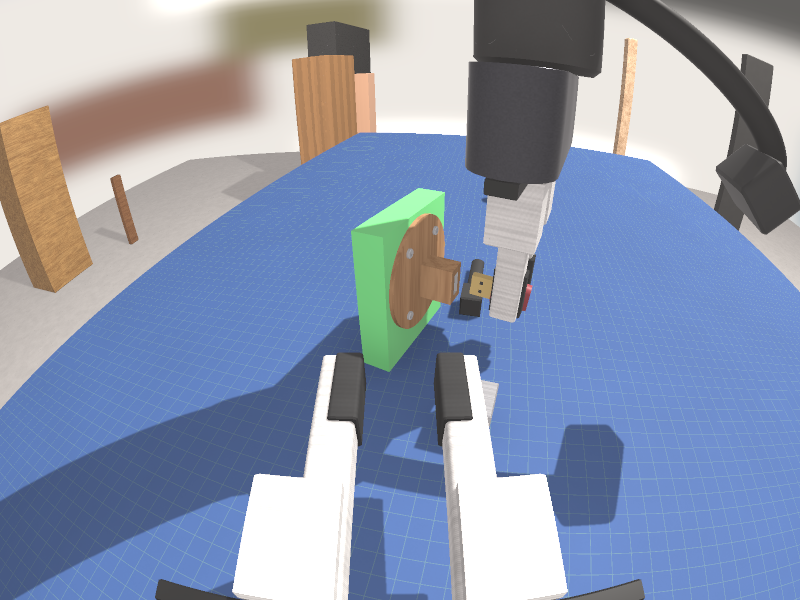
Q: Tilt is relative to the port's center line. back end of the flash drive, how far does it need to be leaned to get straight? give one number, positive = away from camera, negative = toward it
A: -6°

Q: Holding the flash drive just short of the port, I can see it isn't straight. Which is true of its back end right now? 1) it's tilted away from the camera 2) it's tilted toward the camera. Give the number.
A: 1

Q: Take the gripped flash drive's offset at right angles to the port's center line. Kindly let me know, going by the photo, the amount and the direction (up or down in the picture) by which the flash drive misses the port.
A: Up, 3 mm

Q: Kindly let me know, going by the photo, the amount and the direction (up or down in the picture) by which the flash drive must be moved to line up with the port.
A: Down, 3 mm

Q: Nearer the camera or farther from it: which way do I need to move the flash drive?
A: Nearer the camera.
